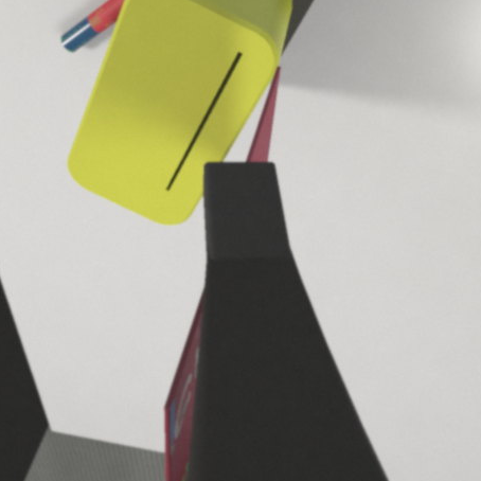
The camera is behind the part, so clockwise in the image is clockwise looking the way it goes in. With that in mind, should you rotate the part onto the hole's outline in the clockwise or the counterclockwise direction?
Rotate it in the clockwise direction.
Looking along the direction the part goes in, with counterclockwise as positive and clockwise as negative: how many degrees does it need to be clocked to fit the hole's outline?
-21°
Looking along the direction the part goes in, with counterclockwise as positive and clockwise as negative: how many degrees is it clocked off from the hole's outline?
21°
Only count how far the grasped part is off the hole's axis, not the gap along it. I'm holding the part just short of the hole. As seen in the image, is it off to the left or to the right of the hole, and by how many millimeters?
To the right, 20 mm
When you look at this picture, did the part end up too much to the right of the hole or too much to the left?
right
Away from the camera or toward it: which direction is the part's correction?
Away from the camera.
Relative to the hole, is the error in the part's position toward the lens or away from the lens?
Toward the lens
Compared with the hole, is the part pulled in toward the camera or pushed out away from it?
Pulled in
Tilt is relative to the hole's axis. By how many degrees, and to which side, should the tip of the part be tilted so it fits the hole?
2° to the left
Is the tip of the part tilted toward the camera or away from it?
toward
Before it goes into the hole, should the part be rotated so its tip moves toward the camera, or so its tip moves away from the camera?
It should be rotated so its tip moves away from the camera.
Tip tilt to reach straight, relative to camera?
6° away from the camera.
